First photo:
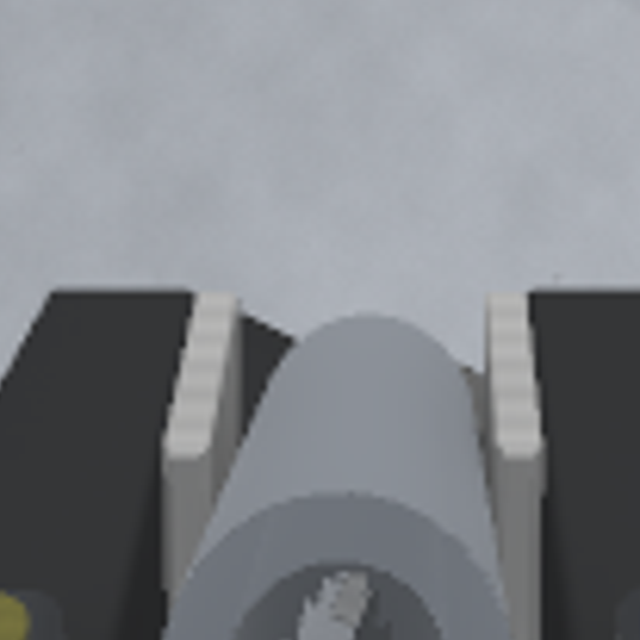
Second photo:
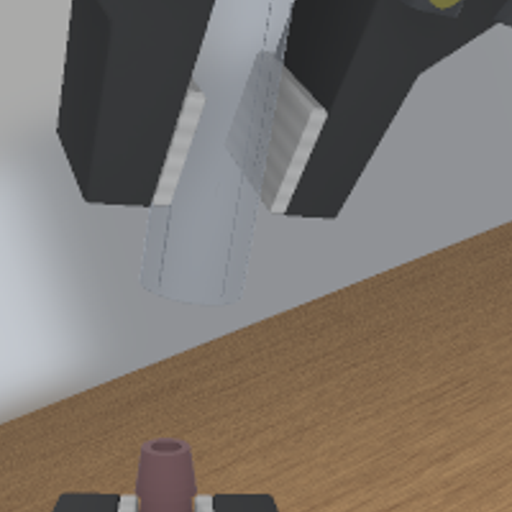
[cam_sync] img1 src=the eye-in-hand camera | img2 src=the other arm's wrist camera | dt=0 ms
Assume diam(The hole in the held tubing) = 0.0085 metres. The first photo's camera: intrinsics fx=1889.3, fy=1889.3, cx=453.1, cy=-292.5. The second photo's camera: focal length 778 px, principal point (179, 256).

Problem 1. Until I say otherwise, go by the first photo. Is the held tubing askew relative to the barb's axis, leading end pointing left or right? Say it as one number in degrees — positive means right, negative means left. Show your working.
Leading end at (367, 424)
30 mm back along its center line: (352, 549)
If it were straight, that would be at (303, 434)
The difference has a component of 49.8 px right
At about 20.75 px/mm, that's 49.8 / 20.75 = 2.4 mm
Its tail end leans asin(2.4 / 30) = 5° that way, so its leading end points left
So: -5

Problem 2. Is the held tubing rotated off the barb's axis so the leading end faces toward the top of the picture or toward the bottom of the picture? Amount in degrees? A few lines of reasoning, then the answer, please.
Leading end at (367, 424)
30 mm back along its center line: (352, 549)
If it were straight, that would be at (303, 434)
The difference has a component of 115.2 px toward the bottom of the picture
At about 22.57 px/mm, that's 115.2 / 22.57 = 5.1 mm
Its tail end leans asin(5.1 / 30) = 10° that way, so its leading end points toward the top of the picture
So: 10° up

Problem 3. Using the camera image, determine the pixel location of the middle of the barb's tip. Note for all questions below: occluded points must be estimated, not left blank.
(342, 432)

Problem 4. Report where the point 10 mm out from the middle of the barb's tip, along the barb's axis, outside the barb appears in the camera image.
(326, 435)

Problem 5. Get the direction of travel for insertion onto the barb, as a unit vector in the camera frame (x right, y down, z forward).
[0.06, 0.34, 0.94]

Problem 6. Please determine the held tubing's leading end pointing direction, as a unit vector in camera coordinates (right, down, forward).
[-0.02, 0.18, 0.98]

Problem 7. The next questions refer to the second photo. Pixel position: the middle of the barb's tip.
(165, 446)

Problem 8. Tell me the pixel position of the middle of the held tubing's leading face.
(190, 289)

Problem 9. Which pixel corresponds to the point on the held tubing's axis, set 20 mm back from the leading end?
(214, 135)

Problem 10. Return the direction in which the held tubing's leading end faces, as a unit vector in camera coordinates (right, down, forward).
[-0.14, 0.96, 0.23]

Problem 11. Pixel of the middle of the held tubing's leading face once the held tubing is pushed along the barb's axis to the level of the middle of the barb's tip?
(190, 440)

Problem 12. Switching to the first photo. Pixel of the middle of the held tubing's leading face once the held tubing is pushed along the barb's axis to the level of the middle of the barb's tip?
(395, 420)
